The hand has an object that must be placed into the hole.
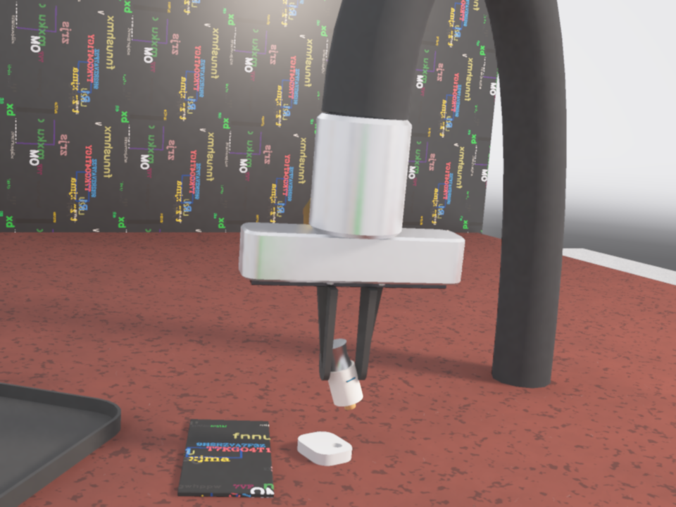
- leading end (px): (350, 407)
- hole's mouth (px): (336, 445)
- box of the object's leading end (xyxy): [344, 404, 355, 410]
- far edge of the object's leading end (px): (350, 404)
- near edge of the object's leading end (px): (350, 409)
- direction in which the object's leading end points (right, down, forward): [0.23, 0.94, 0.24]
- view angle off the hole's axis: 67°
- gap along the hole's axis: 28.6 mm
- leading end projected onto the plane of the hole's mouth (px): (347, 446)
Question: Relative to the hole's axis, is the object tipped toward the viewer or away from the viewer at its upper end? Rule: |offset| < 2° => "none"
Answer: toward
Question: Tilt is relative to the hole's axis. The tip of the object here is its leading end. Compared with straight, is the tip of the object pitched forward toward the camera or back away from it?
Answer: The tip is pitched back away from the camera.
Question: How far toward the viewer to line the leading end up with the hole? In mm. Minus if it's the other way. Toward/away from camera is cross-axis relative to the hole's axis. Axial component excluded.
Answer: -1.1
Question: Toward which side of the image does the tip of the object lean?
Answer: Right
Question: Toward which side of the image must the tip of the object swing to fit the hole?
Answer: Left
